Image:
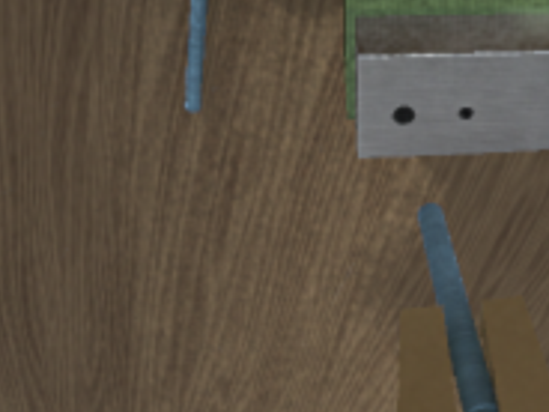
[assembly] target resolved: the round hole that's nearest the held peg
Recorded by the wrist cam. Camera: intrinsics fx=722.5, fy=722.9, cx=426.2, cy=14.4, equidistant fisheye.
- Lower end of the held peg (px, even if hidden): [429, 212]
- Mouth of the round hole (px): [404, 115]
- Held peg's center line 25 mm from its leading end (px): [448, 286]
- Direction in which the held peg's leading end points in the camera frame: [-0.14, -0.32, 0.94]
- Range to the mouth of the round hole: 18.7 cm
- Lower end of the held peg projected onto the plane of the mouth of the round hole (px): [410, 110]
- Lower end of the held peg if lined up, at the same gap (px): [421, 218]

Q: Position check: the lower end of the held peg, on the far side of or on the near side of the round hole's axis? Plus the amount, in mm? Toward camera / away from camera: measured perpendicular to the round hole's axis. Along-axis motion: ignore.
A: 1.2 mm to the near side

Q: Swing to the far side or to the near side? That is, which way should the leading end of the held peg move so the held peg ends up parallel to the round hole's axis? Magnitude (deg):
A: 8.7 deg to the near side

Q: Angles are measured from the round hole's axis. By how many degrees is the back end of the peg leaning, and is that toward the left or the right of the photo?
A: 1.9°, toward the right.

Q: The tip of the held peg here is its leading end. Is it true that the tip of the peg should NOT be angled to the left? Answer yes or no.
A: yes
